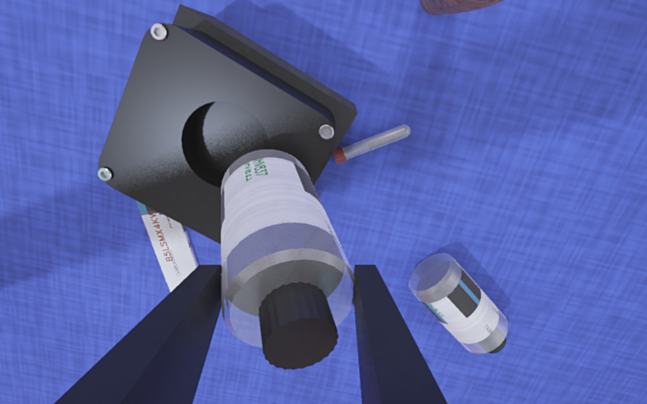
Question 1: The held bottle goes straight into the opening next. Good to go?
Not yet. Swing the held bottle's back end 16° left and 10° up in the image, pivoting on its leading end. Shift the held bottle 20.4 mm left and 15.0 mm up in the image. Then push it straight in.
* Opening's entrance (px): (225, 146)
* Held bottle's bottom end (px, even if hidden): (266, 188)
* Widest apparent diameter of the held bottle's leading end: 79 px
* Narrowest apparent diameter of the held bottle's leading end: 68 px
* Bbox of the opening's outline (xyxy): [181, 101, 269, 188]
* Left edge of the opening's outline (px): (181, 146)
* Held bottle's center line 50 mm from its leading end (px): (283, 262)
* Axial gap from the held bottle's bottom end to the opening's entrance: 13.0 mm
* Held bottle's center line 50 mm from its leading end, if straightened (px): (233, 241)
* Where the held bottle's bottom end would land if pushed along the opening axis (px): (271, 179)
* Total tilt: 20°
